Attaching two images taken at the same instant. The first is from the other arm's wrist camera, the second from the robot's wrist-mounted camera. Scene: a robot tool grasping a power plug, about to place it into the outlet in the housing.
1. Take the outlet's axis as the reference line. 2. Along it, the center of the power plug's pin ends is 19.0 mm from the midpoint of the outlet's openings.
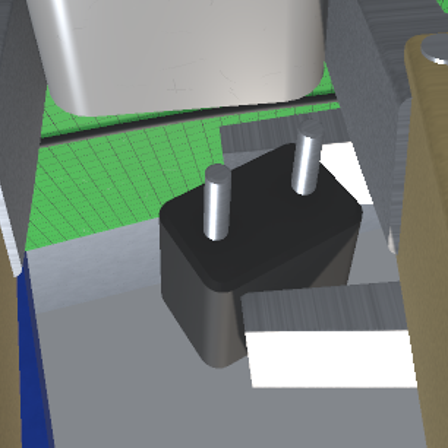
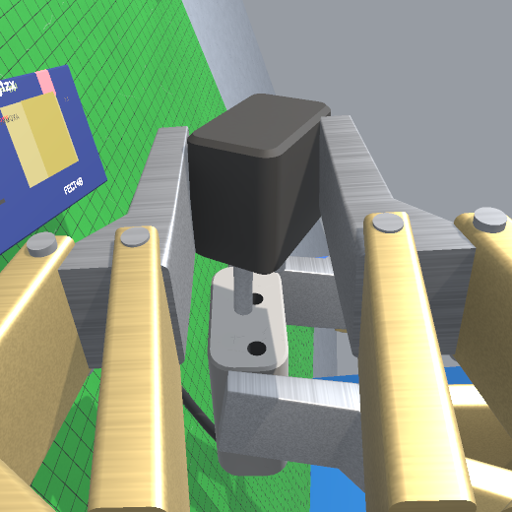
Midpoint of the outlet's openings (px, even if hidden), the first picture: (212, 68)
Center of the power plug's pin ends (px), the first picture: (266, 148)
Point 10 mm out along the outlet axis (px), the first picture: (215, 110)
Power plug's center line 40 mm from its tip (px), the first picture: (253, 280)
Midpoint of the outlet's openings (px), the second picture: (255, 322)
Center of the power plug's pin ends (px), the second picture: (261, 288)
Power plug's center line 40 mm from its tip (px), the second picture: (262, 139)
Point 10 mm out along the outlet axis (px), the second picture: (254, 294)
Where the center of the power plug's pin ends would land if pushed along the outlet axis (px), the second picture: (262, 343)
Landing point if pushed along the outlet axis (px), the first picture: (266, 72)

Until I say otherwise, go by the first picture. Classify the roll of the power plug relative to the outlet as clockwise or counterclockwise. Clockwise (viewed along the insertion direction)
Clockwise

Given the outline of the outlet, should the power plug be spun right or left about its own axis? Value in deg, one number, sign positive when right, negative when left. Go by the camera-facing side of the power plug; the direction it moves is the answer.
-28.2

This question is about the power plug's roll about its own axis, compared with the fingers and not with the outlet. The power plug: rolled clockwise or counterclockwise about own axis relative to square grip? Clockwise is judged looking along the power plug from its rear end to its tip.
Clockwise

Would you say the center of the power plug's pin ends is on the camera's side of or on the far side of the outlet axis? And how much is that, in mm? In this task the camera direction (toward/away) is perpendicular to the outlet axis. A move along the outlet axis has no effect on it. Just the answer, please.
Camera's side, 1 mm

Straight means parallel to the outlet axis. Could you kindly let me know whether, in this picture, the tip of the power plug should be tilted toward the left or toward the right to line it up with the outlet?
The tip should be tilted toward the left.

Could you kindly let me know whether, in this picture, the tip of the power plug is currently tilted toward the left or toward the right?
The tip is tilted toward the right.

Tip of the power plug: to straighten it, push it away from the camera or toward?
Toward
